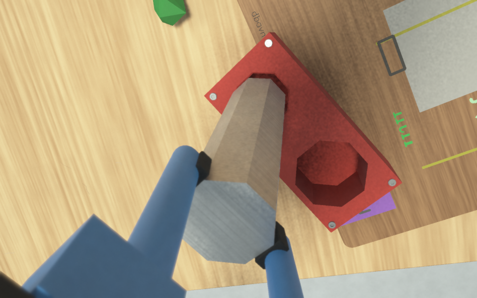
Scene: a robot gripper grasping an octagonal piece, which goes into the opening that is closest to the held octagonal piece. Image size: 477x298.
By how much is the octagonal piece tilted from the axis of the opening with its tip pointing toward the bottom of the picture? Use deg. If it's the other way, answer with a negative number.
-8
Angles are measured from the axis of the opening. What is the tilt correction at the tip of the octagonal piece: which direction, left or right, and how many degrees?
Right, 2°
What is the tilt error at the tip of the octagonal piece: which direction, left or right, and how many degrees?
Left, 2°
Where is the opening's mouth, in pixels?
(262, 99)
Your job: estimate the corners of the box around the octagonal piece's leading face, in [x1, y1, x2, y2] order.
[233, 78, 285, 128]
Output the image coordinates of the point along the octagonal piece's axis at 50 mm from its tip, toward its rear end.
(251, 129)
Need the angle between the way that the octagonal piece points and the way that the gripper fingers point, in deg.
11°
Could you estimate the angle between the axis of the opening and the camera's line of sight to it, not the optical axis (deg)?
11°
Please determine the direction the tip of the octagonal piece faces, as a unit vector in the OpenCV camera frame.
[0.14, -0.43, 0.89]
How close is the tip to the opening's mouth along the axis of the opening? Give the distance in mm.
Can't tell exactly from nearly end-on: about 1 to 32 mm. A side view would settle it.
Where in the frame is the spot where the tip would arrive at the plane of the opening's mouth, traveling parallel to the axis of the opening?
(260, 100)
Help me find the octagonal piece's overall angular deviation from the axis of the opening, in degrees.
8°
